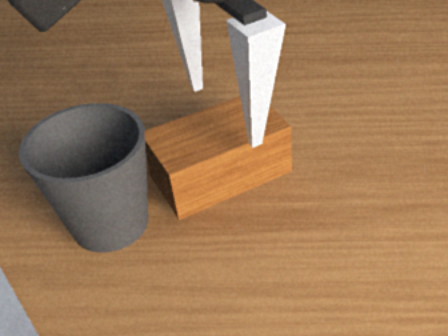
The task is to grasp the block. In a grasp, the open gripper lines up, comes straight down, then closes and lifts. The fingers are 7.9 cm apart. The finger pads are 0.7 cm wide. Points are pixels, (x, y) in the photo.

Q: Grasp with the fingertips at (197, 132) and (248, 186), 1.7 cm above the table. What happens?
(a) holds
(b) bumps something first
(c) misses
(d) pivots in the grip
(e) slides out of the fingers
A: a
